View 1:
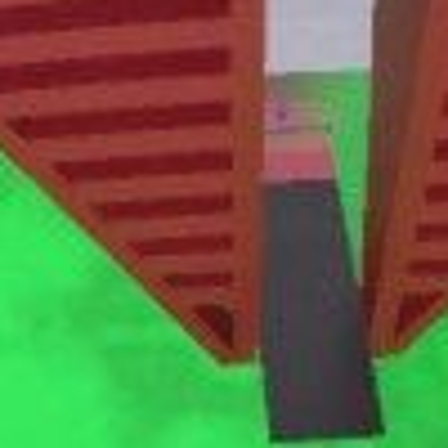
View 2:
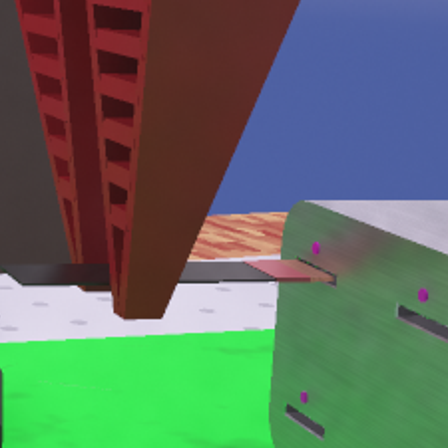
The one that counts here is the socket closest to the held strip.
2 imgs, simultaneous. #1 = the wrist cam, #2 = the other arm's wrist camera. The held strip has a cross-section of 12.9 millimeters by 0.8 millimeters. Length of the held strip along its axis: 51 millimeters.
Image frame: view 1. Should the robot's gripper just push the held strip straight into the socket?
Yes. It's lined up and straight, so push it straight in.
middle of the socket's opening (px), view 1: (280, 134)
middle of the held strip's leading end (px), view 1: (280, 134)
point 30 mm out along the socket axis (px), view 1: (306, 295)
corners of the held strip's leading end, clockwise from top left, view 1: (233, 134), (327, 129), (327, 133), (234, 138)
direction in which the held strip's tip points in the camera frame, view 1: [-0.05, -0.85, 0.52]
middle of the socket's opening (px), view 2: (315, 272)
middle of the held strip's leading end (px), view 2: (314, 270)
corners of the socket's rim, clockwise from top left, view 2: (296, 258), (336, 276), (335, 286), (295, 267)
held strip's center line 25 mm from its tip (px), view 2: (171, 272)
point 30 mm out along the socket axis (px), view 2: (142, 275)
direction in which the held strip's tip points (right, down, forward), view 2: [0.95, 0.01, 0.33]
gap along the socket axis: 0.2 mm
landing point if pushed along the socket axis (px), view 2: (315, 270)
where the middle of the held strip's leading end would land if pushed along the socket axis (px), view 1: (280, 133)
